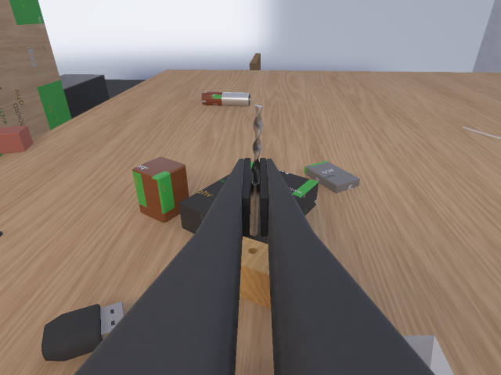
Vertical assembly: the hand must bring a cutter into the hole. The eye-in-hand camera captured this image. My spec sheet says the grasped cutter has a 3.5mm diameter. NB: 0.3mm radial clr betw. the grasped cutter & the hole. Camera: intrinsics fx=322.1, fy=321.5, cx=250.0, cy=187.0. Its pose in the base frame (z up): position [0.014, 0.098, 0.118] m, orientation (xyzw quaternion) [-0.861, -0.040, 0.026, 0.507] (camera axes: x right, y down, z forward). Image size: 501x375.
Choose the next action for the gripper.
Move the cutter 2 mm further from the camera. Then push it straight in.
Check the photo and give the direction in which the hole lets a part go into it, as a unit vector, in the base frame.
[0.00, 0.00, -1.00]
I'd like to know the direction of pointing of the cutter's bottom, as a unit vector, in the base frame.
[-0.03, 0.00, -1.00]
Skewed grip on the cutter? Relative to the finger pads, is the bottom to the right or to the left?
left
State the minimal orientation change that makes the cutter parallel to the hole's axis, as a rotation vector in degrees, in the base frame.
[0, -2, 0]
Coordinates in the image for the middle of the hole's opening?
[252, 250]
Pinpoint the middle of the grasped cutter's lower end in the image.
[253, 233]
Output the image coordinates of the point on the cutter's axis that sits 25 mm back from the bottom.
[255, 183]
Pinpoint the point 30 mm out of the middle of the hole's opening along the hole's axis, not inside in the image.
[252, 194]
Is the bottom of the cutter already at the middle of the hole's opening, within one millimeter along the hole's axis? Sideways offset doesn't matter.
no
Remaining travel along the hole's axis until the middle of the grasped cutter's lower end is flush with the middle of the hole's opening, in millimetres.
11 mm
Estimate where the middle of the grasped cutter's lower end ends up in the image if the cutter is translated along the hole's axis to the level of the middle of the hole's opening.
[253, 253]
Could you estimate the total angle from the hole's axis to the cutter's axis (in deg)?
2
